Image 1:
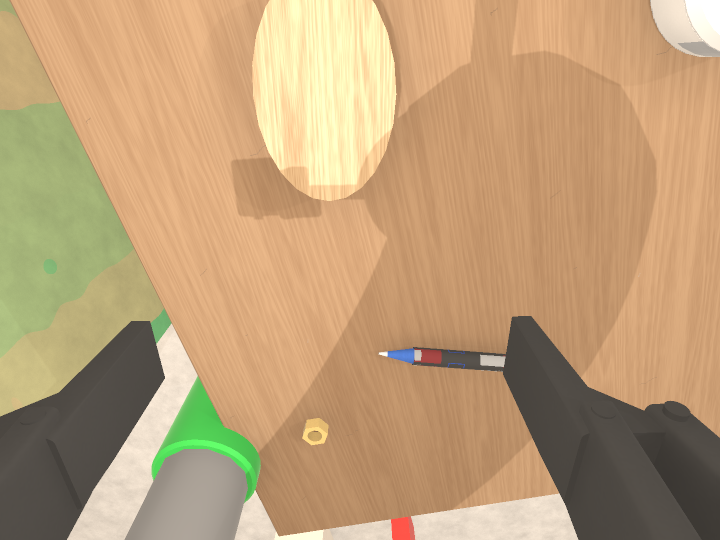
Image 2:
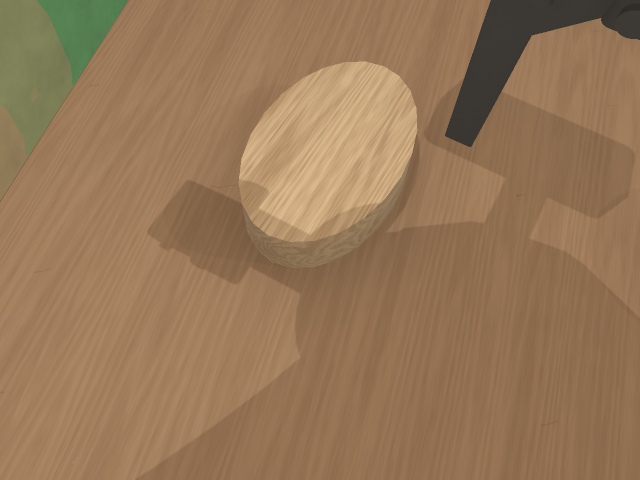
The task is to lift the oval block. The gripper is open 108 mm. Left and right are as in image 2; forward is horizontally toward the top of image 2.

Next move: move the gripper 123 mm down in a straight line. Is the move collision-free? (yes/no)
yes
